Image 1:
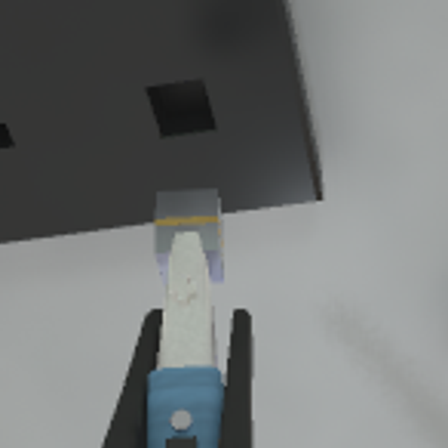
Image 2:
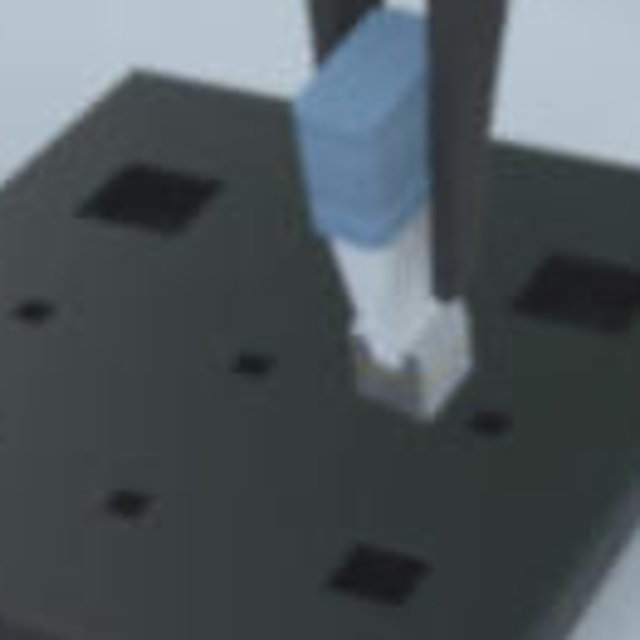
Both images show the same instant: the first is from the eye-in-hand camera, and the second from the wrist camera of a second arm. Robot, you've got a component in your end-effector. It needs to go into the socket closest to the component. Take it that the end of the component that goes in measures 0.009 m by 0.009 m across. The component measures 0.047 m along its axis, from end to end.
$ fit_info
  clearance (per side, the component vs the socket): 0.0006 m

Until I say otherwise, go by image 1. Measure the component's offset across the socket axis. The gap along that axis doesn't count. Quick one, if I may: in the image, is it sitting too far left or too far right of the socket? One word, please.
right
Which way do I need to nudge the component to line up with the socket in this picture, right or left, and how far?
Left, 4.3 mm
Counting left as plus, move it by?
4.3 mm
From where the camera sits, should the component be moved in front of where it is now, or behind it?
behind
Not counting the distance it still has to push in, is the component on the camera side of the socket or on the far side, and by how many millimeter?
On the camera side, 2.0 mm.
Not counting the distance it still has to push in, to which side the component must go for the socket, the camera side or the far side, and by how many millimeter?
To the far side, 2.0 mm.
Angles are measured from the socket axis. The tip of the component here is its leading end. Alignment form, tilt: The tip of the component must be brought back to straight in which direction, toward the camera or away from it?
The tip must be brought back 15° away from the camera.
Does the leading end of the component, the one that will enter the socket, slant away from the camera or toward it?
toward
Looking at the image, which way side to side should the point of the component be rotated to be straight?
Right
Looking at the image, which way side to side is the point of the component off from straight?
Left
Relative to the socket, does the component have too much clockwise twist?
Yes.
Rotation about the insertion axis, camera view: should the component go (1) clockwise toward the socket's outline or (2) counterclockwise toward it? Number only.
2
